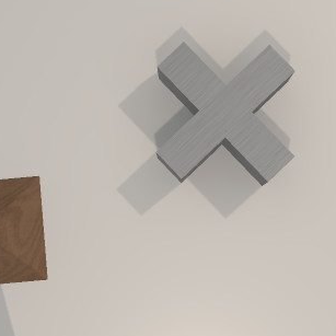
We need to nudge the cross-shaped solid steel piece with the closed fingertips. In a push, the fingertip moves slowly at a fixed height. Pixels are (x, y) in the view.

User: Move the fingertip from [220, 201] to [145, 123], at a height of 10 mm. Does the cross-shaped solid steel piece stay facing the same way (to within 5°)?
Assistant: No.
